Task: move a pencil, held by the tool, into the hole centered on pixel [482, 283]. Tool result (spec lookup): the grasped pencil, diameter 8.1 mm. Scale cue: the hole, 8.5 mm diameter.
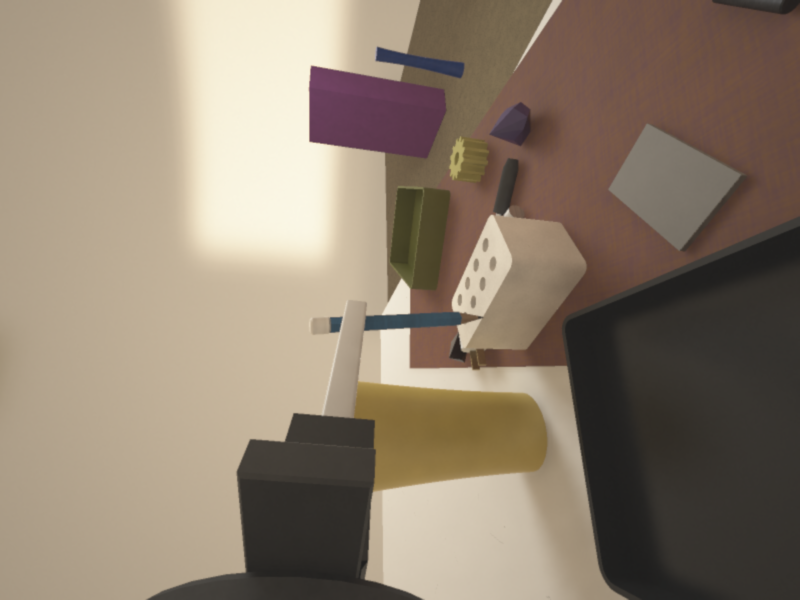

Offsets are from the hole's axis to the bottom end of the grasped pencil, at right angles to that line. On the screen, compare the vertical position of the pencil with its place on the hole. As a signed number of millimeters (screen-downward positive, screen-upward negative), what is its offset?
+19.0 mm
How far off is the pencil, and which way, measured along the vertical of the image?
19.0 mm toward the bottom
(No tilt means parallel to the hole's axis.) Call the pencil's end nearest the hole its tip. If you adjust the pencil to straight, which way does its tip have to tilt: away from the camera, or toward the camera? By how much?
Toward the camera, 8 degrees
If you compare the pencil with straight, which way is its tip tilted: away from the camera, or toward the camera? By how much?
Away from the camera, 8 degrees
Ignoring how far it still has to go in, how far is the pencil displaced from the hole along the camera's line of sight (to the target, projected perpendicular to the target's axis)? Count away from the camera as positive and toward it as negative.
-19.9 mm
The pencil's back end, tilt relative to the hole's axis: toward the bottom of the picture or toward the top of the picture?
down
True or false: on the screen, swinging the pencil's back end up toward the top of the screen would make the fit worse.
False
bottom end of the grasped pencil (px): (482, 317)
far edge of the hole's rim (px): (479, 284)
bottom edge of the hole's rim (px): (482, 291)
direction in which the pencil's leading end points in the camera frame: [0.94, -0.03, 0.34]
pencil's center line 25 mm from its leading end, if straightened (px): (439, 315)
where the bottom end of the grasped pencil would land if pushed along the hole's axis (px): (496, 317)
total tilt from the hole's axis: 9°
